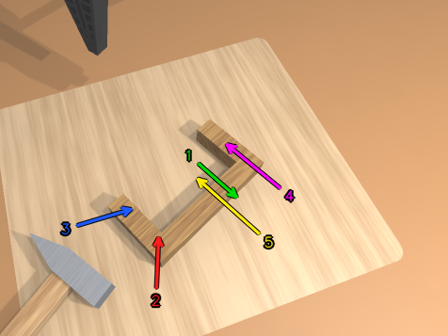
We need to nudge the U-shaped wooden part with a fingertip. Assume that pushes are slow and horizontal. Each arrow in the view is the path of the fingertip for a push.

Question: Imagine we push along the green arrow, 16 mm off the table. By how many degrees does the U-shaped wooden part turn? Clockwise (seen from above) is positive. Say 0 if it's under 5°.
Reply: 19
